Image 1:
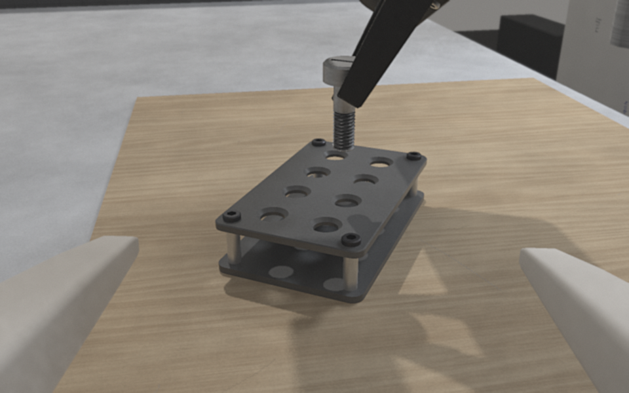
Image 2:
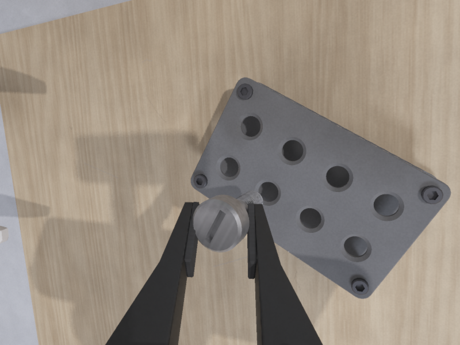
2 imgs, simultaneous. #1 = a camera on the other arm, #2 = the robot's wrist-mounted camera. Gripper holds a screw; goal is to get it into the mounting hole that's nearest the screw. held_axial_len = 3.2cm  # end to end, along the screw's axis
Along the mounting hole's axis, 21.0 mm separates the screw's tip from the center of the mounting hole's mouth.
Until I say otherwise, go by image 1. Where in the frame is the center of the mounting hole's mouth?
(346, 200)
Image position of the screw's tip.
(343, 147)
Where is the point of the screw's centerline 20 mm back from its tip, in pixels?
(344, 94)
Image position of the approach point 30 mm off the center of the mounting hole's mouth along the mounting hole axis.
(347, 123)
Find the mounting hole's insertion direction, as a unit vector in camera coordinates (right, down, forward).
[0.00, 0.90, 0.43]
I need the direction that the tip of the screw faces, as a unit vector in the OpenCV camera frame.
[0.00, 0.88, 0.47]
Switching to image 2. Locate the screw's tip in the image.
(253, 200)
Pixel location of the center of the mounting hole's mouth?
(267, 192)
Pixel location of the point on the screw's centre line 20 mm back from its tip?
(231, 215)
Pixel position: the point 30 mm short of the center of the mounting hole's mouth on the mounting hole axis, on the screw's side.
(245, 211)
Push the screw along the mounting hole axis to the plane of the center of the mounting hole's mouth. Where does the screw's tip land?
(267, 189)
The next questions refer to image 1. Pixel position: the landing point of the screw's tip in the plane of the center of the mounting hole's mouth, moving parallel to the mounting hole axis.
(342, 200)
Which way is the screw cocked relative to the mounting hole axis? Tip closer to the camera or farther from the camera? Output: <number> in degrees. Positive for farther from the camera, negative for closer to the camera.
2
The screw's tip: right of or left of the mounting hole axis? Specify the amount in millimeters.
1.4 mm left
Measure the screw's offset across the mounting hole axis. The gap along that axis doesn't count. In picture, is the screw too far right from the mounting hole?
No
